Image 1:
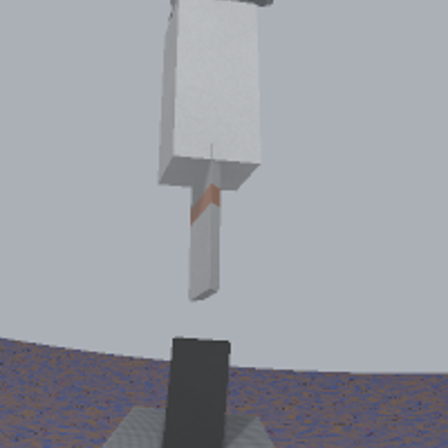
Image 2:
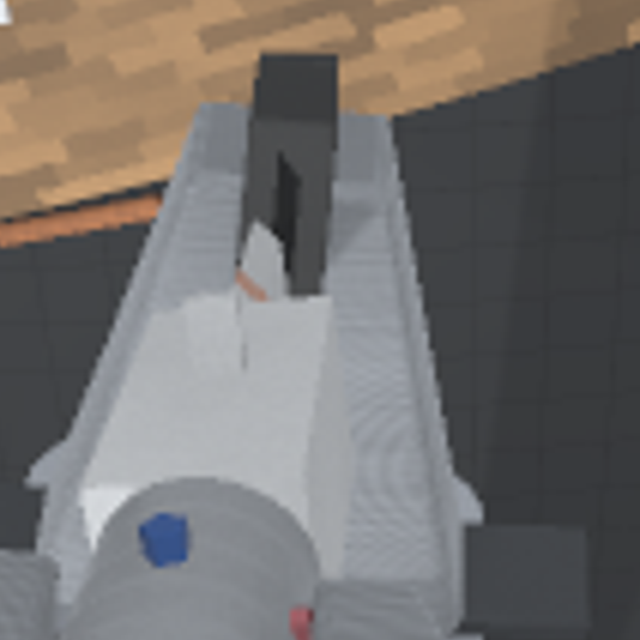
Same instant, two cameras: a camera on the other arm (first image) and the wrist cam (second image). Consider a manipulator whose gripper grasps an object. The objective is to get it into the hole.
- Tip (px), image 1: x=204, y=295
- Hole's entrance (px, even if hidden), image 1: x=201, y=344
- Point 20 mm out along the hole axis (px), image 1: x=209, y=240
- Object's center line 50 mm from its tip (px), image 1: x=208, y=51
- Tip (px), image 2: x=277, y=293
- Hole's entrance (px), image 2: x=284, y=232
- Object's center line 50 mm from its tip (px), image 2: x=219, y=529
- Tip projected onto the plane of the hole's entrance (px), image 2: x=279, y=264
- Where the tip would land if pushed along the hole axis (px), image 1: x=200, y=343

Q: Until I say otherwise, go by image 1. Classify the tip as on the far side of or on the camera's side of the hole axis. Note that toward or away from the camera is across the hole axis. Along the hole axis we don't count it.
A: Camera's side

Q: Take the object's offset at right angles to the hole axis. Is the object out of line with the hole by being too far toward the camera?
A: Yes

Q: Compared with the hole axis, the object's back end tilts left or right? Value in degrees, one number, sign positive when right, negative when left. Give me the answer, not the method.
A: -3

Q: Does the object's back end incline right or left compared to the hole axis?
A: Left

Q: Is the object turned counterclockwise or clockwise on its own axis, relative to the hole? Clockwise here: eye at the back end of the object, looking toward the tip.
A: Counterclockwise

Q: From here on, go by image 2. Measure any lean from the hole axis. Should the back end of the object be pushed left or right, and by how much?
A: Right, 3°

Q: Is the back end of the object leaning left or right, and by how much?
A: Left, 3°

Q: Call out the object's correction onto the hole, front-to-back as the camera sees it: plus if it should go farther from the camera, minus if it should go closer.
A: -3.7 mm
